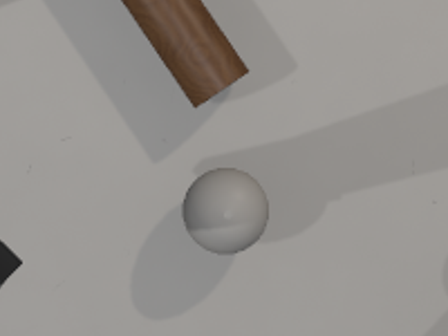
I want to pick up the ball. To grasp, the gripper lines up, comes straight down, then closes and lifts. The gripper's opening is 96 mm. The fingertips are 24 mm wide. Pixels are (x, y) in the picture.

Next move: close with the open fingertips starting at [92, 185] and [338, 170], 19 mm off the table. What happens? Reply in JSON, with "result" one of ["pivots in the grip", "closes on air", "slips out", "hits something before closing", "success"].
{"result": "success"}
